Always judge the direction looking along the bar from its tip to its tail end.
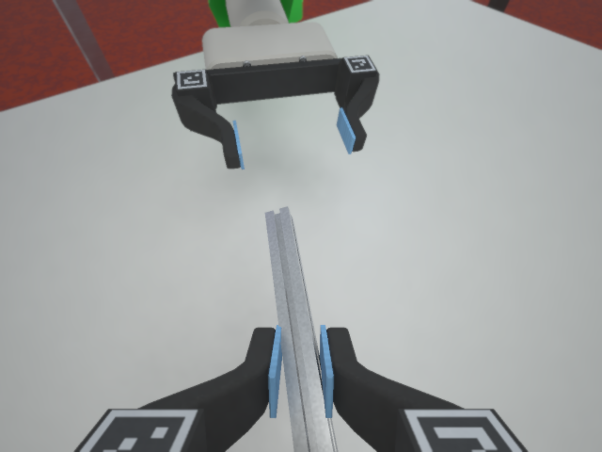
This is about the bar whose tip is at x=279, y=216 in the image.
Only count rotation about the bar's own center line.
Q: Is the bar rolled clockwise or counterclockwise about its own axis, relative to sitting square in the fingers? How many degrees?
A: Clockwise, 12.4°
